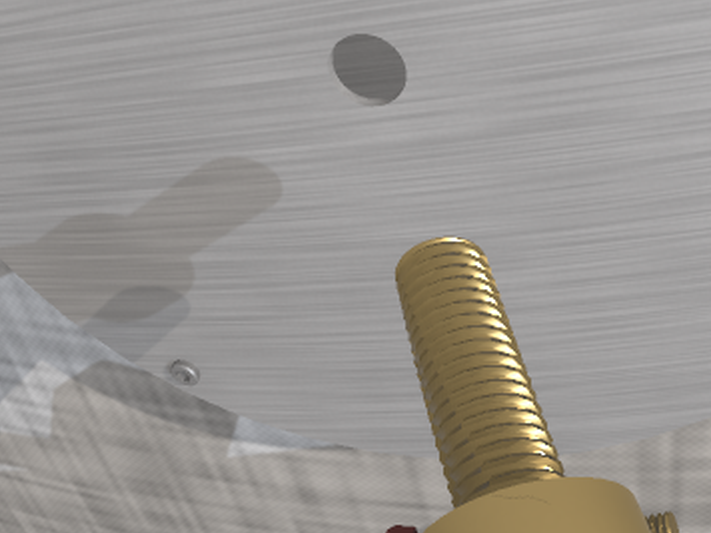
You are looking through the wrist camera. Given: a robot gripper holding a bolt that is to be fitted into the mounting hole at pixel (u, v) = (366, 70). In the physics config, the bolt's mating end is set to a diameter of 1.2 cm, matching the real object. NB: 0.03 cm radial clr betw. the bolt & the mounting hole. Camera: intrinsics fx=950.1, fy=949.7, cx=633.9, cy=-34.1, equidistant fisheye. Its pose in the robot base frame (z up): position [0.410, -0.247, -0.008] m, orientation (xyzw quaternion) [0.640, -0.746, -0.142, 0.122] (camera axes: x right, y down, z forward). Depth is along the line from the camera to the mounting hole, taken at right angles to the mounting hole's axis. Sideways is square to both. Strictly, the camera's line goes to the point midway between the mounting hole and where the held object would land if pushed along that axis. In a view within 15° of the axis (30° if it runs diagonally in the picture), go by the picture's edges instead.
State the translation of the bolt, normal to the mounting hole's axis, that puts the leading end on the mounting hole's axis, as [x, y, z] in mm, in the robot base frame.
[10.5, 16.0, 0.0]
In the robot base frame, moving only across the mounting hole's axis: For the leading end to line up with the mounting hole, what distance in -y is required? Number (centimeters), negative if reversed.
-1.60
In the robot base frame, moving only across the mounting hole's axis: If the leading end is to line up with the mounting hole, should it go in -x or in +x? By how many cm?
+x, 1.05 cm
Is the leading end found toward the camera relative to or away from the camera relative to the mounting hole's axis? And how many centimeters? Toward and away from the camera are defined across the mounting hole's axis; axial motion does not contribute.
0.00 cm
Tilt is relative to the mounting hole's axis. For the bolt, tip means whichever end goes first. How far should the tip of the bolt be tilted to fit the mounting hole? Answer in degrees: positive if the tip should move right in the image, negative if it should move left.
+22°
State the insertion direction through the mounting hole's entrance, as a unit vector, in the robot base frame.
[0.00, 0.00, -1.00]
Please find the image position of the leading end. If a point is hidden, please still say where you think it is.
[440, 268]
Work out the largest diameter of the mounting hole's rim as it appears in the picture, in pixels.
81 px
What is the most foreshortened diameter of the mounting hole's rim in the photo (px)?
68 px
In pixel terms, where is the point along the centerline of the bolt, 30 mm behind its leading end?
[503, 470]
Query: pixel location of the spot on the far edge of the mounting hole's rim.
[355, 102]
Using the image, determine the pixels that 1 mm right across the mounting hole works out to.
6.4
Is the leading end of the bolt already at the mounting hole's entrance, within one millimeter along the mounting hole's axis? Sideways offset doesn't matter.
no
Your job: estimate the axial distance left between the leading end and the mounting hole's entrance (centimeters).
3.66 cm
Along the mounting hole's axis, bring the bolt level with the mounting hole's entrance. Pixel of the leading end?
[481, 118]
